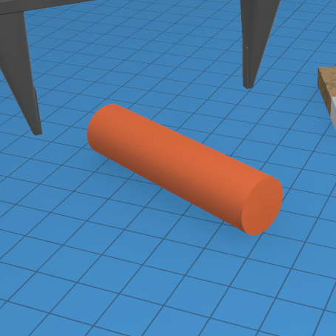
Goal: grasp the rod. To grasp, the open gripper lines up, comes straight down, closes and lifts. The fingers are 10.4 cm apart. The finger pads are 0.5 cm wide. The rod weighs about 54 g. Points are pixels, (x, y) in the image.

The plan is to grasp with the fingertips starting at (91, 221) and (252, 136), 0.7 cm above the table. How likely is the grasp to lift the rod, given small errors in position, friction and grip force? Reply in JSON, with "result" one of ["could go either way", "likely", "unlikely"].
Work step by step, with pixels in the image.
Way in: clear.
The fingers overlap it by 1.9 cm from their tips.
Width at the pads: 2.6 cm
Once gripped, the pads press on it head-on.
Weight: about 54 g
Center of mass: (178, 163), 0.1 cm horizontally from the middle of where it's gripped
The pads can hold that.
Answer: {"result": "likely"}
